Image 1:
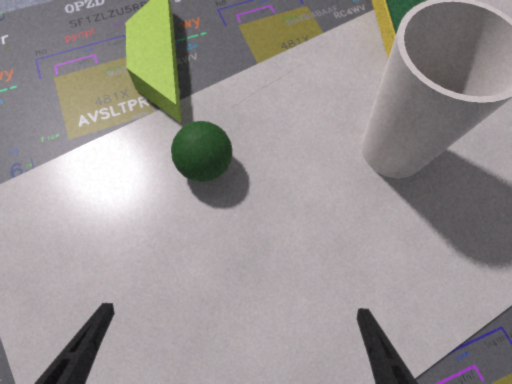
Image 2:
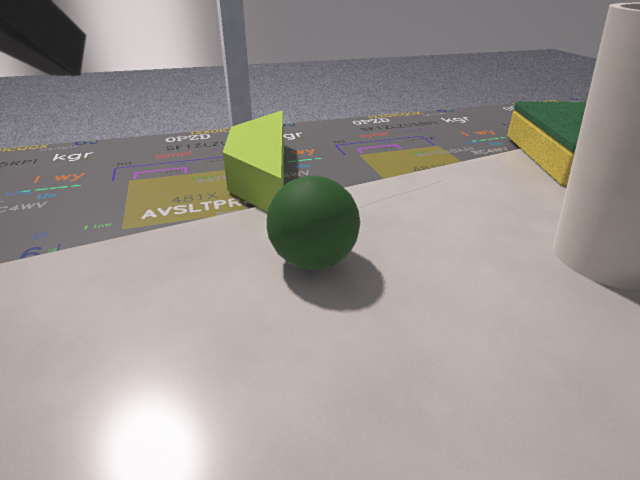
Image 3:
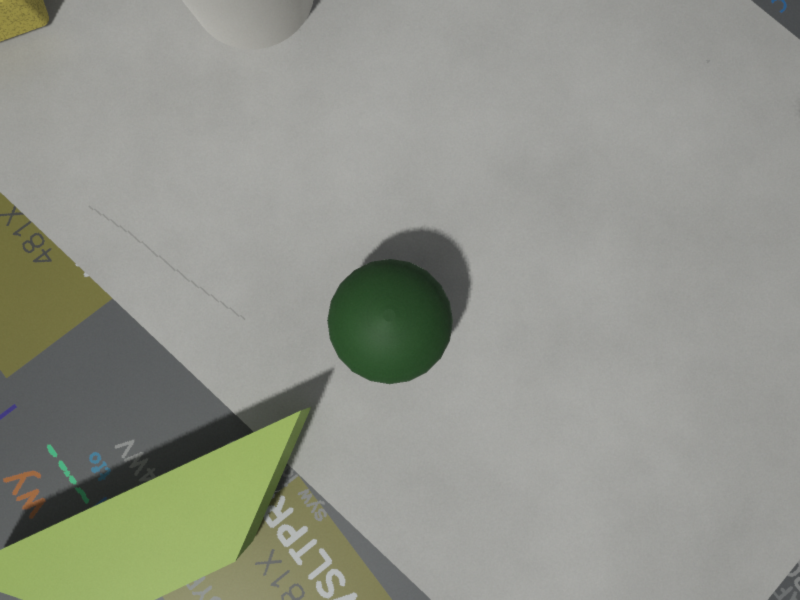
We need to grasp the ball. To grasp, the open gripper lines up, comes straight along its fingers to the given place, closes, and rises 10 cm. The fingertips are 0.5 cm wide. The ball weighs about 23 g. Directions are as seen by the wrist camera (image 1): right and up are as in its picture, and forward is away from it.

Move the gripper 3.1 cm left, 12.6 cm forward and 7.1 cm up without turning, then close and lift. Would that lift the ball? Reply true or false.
true
